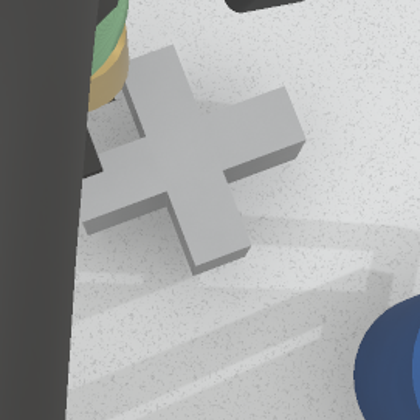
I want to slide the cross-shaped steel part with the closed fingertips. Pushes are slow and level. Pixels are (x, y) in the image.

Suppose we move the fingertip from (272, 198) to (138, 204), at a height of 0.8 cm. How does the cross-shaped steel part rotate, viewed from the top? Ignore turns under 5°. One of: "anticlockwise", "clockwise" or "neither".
clockwise
